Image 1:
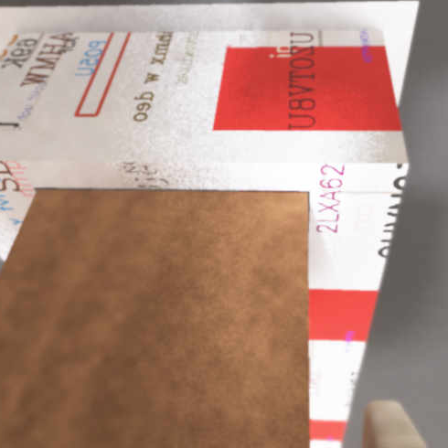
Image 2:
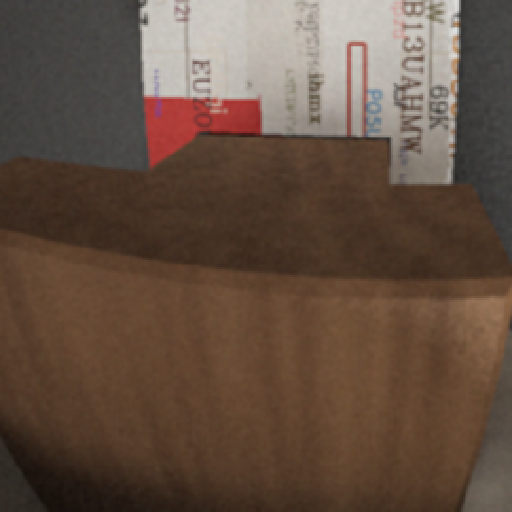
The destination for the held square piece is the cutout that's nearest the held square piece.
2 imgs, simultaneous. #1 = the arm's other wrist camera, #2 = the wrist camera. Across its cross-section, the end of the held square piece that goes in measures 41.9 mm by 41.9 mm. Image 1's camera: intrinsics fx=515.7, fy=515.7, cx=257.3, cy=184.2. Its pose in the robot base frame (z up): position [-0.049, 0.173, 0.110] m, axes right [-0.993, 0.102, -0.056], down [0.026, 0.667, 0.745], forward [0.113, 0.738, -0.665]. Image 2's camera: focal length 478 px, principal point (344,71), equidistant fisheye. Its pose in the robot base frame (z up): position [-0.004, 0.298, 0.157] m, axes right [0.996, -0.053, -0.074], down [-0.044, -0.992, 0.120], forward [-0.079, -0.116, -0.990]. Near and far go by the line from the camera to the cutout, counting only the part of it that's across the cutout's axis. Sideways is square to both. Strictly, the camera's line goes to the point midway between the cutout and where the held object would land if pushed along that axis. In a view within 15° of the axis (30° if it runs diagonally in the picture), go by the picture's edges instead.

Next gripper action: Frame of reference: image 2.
It's lined up and straight, so push it straight in.
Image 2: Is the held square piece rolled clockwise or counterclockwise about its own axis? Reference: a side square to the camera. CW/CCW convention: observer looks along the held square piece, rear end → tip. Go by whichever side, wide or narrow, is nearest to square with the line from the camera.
counterclockwise
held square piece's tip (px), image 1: (189,266)
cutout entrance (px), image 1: (189,266)
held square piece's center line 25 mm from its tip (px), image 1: (165,407)
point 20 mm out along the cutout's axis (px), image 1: (171,374)
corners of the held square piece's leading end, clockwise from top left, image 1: (37,189), (307,192), (302,323), (107,317)
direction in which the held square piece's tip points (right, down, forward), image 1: [0.06, -0.74, 0.67]
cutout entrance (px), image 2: (293,224)
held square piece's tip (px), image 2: (293,225)
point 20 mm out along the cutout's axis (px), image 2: (275,267)
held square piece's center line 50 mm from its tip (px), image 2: (231,372)
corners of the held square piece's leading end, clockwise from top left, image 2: (200,134), (387,140), (382,304), (215,292)
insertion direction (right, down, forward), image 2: [0.07, -0.12, 0.99]
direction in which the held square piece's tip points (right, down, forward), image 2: [0.07, -0.12, 0.99]
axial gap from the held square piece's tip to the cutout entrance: 0.000 m
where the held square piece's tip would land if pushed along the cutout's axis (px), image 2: (293,225)
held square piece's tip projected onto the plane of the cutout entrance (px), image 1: (189,265)
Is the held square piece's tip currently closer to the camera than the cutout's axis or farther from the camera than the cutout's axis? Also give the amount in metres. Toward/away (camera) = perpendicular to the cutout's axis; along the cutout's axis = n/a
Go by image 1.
0.000 m
